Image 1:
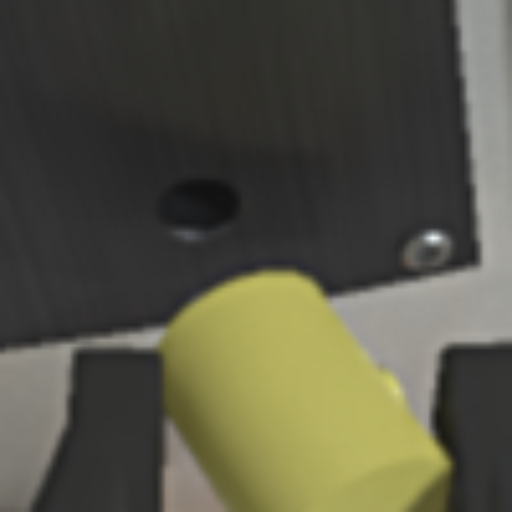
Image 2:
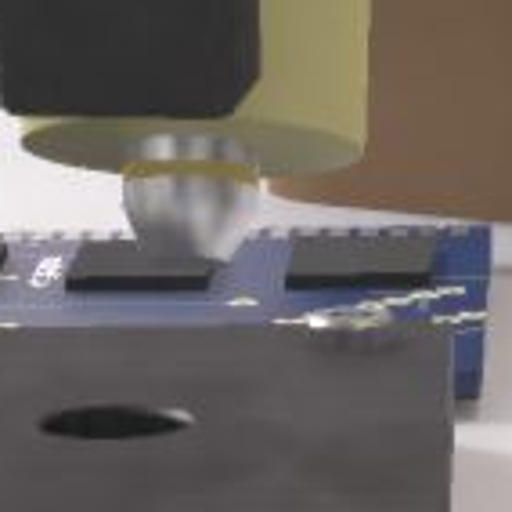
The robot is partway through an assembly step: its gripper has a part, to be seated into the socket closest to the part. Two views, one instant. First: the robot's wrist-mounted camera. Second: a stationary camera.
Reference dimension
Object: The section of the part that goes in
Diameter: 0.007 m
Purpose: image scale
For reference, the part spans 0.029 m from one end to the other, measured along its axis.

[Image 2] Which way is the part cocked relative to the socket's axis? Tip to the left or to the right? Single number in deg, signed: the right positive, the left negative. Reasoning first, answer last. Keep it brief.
Tip at (187, 262)
10 mm back along its center line: (194, 66)
If it were straight, that would be at (182, 64)
The difference has a component of 12.0 px to the right
At about 19.74 px/mm, that's 12.0 / 19.74 = 0.6 mm
Its back end leans asin(0.6 / 10) = 3° that way, so its tip points to the left
So: -3

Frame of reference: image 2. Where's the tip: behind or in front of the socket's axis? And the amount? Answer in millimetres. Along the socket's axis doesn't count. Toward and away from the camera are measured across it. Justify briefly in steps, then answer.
Image 2: tip at (187, 262), socket at (114, 422)
Image 1: tip at (209, 301), socket at (199, 208)
Let g be the gap along the axis, d the offset away from image 2's camera, and s the offset to the right in image 2
s ≈ 4.0 mm
In image 2 it looks 7.9 mm out along the axis: 0.98 g + 0.21 d = 7.9
In image 1 it looks -0.3 mm across the axis (right is positive): 0.99 d + 0.15 s = -0.3
Solving: g = 8.3 mm, d = -0.9 mm
So: 0.9 mm in front

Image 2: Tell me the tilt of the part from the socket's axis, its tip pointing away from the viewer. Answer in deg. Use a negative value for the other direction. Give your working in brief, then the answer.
If it were straight, the part would be seen about 80° from end-on
It's seen about 99° from end-on
Its back end leans 99 - 80 = 19° away from the viewer, so its tip points toward the viewer
So: -19
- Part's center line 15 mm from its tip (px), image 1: (285, 414)
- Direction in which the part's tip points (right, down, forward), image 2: [-0.04, 1.00, -0.07]
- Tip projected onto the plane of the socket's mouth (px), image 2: (191, 423)
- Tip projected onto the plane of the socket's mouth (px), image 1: (200, 236)

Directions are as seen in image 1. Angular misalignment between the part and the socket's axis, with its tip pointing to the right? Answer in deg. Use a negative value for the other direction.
-20
